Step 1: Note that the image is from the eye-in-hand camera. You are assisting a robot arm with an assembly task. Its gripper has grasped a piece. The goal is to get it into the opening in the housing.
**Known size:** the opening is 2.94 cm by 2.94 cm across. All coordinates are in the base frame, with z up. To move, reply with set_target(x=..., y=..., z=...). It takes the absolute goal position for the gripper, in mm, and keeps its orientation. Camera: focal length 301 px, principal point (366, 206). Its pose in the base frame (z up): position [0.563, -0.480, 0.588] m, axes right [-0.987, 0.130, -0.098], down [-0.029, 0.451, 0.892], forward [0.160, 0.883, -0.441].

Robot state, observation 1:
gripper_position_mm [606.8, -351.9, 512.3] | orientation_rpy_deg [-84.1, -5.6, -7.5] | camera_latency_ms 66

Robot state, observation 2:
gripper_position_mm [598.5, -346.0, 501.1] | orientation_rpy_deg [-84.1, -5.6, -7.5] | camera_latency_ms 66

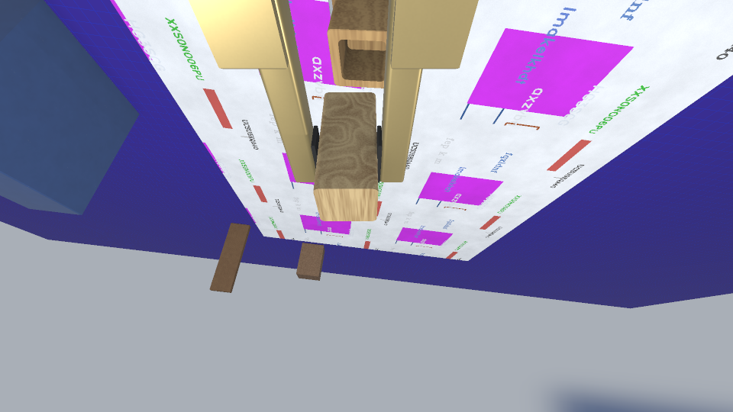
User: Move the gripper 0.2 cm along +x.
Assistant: set_target(x=600.5, y=-346.0, z=501.1)

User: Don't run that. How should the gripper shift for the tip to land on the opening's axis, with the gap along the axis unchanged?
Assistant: set_target(x=595.9, y=-346.8, z=501.1)

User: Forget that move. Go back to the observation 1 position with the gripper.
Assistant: set_target(x=606.8, y=-351.9, z=512.3)
